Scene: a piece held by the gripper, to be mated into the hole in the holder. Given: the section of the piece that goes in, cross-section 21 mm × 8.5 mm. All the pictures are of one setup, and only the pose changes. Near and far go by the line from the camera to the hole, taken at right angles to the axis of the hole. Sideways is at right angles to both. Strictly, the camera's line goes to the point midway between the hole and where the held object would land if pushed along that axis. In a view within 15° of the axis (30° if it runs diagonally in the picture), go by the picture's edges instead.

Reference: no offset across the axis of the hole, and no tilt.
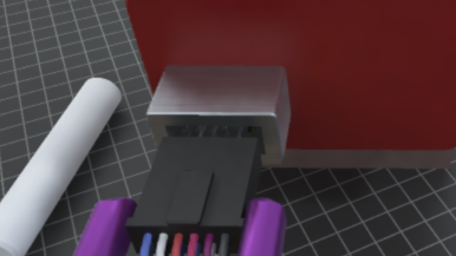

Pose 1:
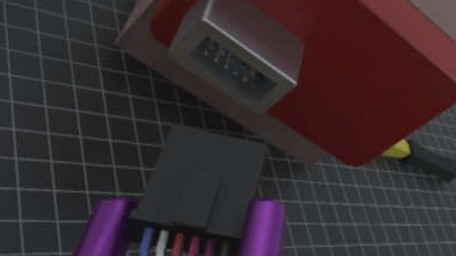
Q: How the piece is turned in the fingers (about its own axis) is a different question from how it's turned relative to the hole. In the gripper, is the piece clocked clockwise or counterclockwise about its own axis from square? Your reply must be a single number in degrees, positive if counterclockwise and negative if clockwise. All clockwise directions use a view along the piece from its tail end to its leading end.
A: -14

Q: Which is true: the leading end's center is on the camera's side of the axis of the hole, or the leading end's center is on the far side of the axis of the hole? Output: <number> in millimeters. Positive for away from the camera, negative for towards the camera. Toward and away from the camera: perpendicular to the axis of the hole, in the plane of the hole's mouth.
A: 1

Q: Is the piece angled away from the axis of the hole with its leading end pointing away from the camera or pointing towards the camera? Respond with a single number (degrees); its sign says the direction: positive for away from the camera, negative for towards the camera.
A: -3

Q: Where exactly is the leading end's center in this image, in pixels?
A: (219, 145)

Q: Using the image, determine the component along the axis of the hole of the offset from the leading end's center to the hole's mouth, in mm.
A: 25 mm
